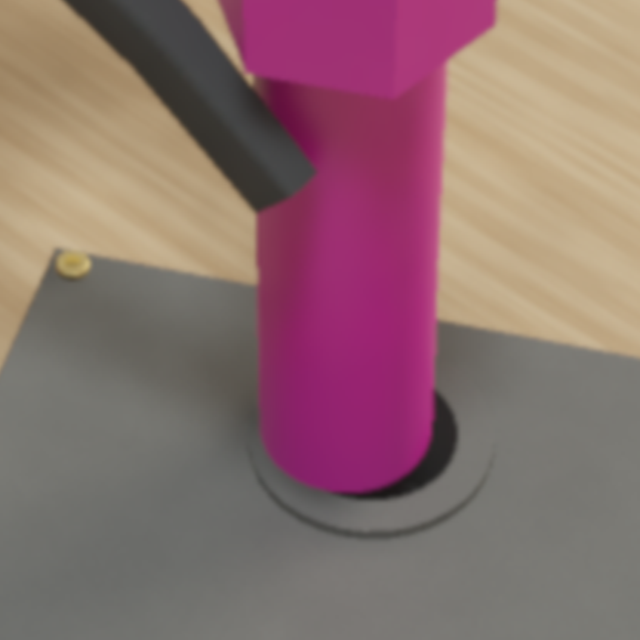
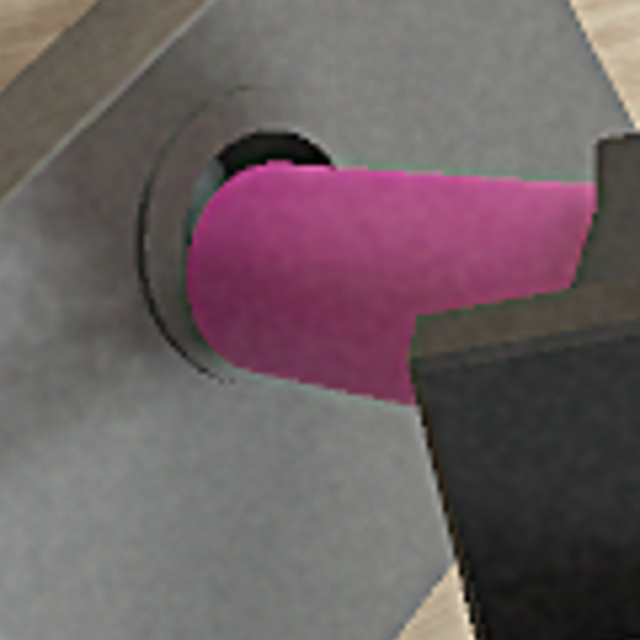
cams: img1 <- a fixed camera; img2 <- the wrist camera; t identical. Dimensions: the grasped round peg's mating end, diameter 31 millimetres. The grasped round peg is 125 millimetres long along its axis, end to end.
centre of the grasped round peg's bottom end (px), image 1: [345, 424]
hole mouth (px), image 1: [371, 432]
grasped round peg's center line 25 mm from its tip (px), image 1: [346, 331]
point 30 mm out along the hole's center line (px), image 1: [374, 320]
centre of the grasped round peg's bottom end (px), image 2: [273, 268]
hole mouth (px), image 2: [271, 236]
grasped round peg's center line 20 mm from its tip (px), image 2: [361, 281]
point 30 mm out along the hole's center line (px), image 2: [405, 252]
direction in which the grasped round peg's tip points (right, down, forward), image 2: [-0.72, -0.04, 0.69]
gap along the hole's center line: 3.3 mm
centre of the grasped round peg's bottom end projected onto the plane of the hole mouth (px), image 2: [260, 267]
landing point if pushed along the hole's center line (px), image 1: [345, 436]

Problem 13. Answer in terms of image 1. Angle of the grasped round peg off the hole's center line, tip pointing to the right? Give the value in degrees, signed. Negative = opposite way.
0

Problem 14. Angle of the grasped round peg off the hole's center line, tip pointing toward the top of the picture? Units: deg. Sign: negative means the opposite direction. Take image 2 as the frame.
0
